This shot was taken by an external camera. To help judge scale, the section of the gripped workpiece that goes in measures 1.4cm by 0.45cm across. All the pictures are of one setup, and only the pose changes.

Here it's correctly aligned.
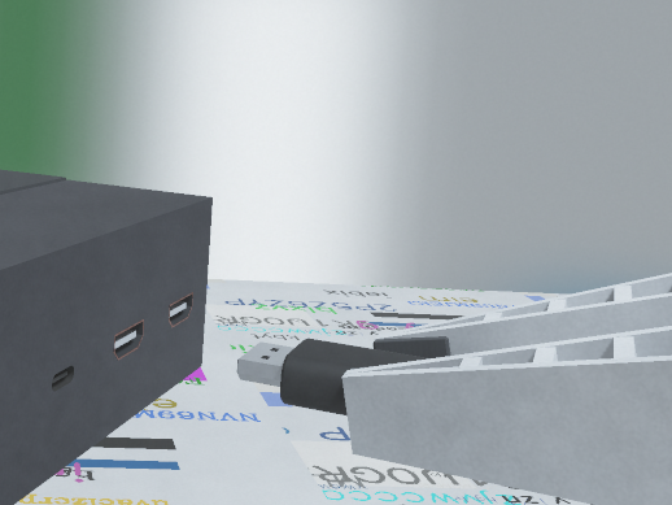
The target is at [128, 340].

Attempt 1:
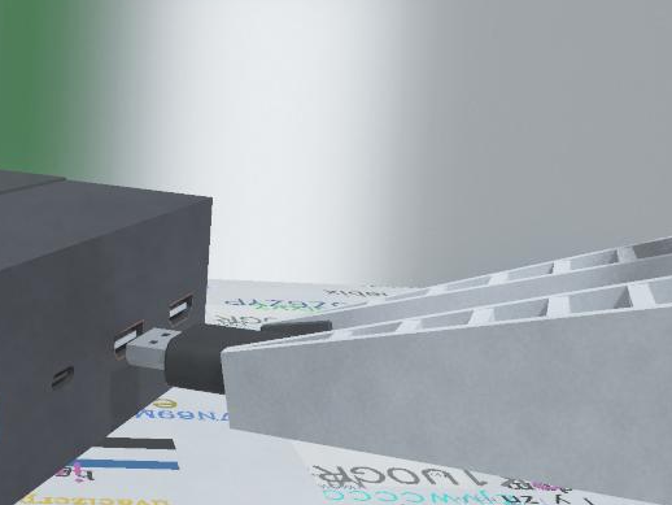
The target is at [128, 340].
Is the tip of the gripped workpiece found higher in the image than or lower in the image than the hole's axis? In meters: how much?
lower, 0.0009 m
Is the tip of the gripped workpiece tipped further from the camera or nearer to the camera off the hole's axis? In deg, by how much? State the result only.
further, 1.3°
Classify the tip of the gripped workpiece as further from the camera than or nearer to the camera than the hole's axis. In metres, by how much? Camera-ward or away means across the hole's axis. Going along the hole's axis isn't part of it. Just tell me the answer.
nearer, 0.0028 m
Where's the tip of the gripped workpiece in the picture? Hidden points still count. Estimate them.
[139, 346]
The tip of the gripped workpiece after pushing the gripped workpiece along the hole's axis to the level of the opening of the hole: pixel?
[123, 344]
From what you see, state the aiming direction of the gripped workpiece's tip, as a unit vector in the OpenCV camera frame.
[-0.91, -0.05, 0.41]

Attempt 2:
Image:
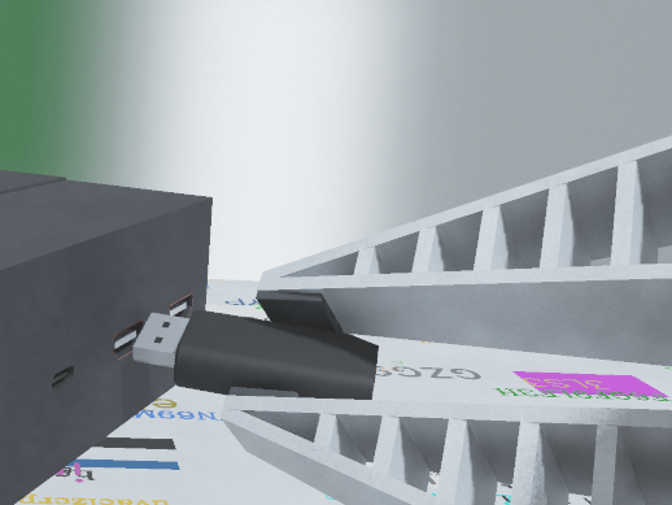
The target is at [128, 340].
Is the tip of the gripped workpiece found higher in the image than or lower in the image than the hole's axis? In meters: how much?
higher, 0.0008 m
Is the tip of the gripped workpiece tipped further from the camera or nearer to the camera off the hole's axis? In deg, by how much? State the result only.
nearer, 8.2°
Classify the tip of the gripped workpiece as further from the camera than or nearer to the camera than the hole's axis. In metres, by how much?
further, 0.0024 m
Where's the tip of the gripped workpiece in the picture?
[141, 338]
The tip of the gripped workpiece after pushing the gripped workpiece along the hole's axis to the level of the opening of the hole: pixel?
[133, 337]
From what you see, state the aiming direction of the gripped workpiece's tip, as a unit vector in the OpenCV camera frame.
[-0.96, -0.11, 0.26]

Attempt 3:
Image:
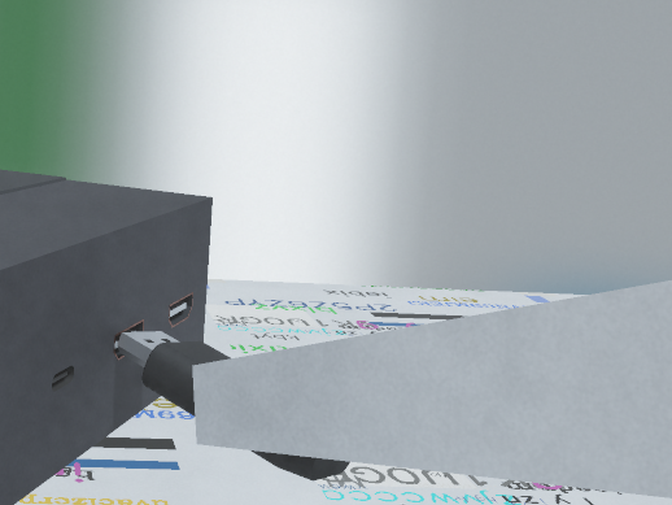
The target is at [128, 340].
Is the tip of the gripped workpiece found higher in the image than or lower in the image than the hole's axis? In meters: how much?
higher, 0.0001 m
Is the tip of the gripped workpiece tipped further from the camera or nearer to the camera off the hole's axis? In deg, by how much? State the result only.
further, 10.7°
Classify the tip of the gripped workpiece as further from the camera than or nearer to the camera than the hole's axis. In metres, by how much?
further, 0.0001 m
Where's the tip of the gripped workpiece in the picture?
[137, 341]
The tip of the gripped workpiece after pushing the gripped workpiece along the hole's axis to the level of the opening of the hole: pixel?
[129, 340]
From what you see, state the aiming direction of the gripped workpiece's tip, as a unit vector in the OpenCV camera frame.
[-0.74, -0.32, 0.59]

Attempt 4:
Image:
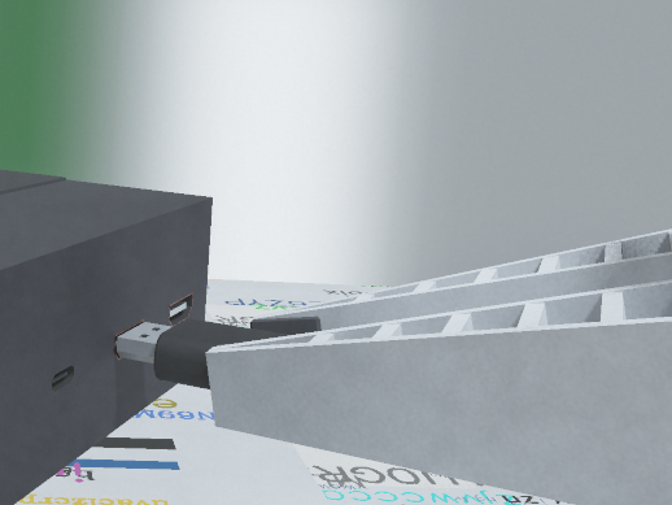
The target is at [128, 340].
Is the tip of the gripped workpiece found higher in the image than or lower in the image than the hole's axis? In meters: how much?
higher, 0.0001 m
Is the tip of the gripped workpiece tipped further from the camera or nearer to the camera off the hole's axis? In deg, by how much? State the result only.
further, 0.5°
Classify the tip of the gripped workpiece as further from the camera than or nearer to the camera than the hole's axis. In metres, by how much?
nearer, 0.0001 m
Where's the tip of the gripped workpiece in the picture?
[129, 340]
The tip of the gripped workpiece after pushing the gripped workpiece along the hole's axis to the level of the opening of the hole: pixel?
[128, 340]
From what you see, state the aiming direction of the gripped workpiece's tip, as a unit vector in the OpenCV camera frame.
[-0.91, -0.08, 0.40]

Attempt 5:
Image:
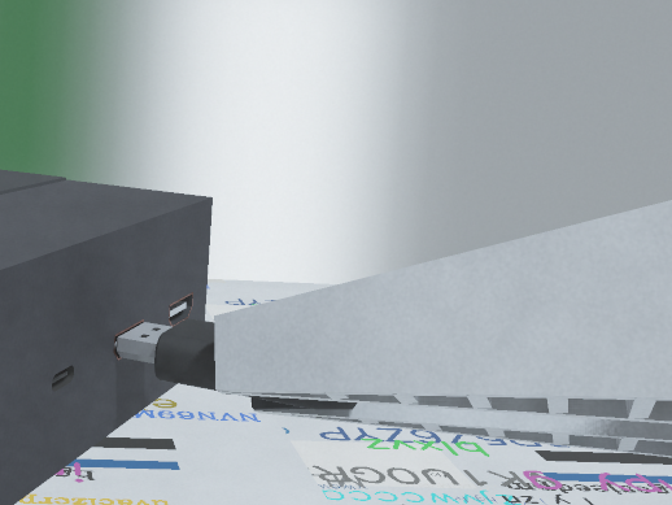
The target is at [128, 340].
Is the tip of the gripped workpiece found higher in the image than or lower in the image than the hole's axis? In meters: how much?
higher, 0.0001 m
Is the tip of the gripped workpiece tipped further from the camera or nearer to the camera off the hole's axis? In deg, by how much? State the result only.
0.0°
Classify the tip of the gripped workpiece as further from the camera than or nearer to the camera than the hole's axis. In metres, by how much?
further, 0.0001 m
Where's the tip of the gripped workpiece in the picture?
[129, 340]
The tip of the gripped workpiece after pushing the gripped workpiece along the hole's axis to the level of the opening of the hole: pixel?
[129, 340]
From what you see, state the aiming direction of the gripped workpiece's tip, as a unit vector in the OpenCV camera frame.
[-0.91, -0.08, 0.40]

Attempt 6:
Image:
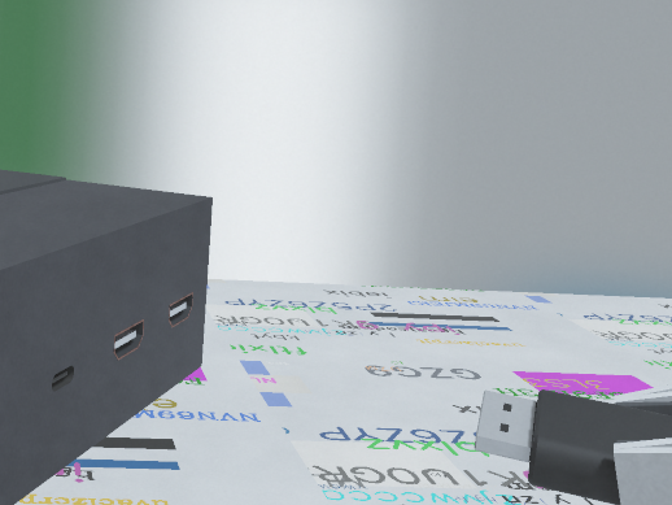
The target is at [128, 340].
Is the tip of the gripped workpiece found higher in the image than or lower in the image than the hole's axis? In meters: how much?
lower, 0.0035 m
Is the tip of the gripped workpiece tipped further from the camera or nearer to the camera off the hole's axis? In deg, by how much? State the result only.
nearer, 3.2°
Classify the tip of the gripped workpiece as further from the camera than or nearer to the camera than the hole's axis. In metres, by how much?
nearer, 0.0026 m
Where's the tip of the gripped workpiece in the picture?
[478, 422]
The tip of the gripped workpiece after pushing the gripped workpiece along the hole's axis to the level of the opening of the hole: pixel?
[121, 357]
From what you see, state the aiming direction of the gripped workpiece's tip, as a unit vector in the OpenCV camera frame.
[-0.93, -0.13, 0.35]

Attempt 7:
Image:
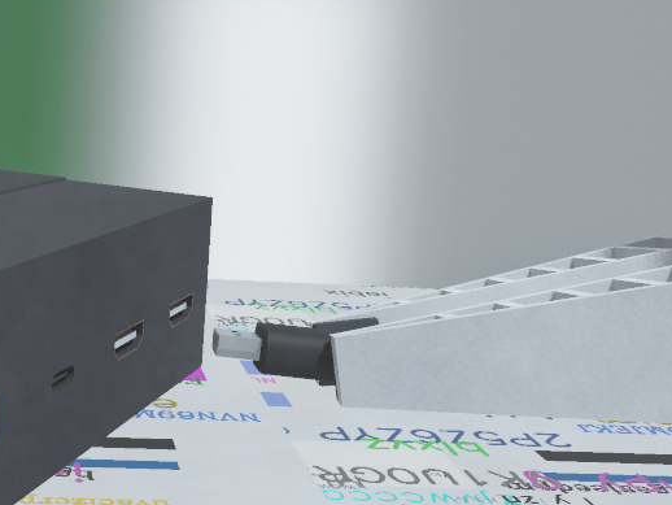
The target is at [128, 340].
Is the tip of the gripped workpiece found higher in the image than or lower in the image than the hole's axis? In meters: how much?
higher, 0.0026 m
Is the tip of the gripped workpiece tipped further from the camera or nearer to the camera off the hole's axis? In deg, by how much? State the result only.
nearer, 21.4°
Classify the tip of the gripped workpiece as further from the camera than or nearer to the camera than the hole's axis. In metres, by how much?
further, 0.0139 m
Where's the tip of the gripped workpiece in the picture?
[214, 342]
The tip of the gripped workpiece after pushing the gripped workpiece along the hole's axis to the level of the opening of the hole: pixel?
[154, 331]
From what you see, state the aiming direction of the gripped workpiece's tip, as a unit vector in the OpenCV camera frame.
[-0.99, -0.11, 0.03]
